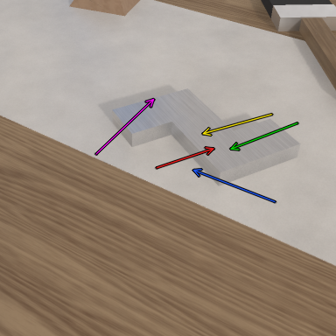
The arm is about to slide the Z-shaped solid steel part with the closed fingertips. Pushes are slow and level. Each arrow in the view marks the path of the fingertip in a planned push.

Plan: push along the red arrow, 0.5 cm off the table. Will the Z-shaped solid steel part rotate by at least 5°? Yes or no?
Yes

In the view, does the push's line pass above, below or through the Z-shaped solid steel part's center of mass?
Below it

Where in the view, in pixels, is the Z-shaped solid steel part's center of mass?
(201, 132)

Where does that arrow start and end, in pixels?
From (156, 167) to (213, 148)
